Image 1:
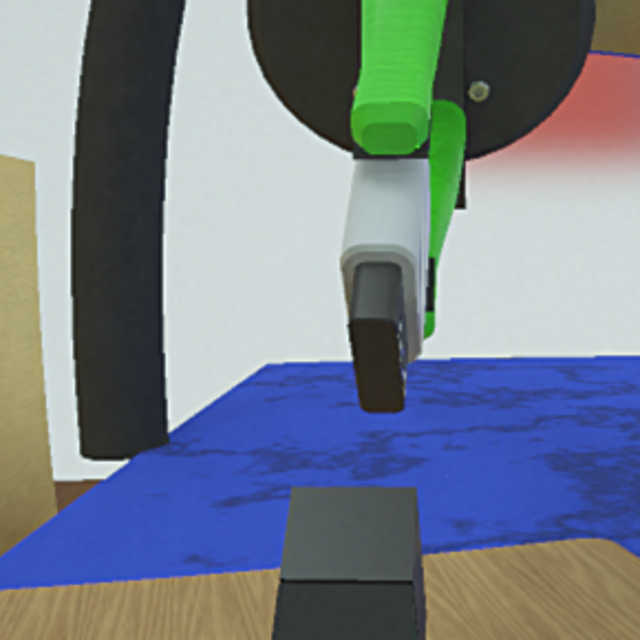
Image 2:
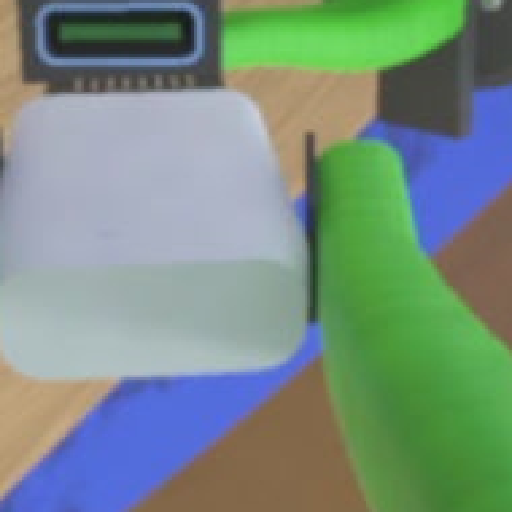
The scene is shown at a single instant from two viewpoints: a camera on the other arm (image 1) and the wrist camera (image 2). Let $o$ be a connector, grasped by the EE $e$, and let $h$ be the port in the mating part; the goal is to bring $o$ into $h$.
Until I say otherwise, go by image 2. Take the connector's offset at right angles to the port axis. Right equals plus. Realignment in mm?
-3.6 mm
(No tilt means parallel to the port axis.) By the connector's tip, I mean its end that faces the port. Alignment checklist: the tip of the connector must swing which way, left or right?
right
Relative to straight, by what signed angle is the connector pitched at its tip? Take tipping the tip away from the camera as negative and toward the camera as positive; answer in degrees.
-2°
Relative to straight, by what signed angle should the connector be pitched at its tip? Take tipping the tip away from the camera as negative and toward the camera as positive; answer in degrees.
+2°
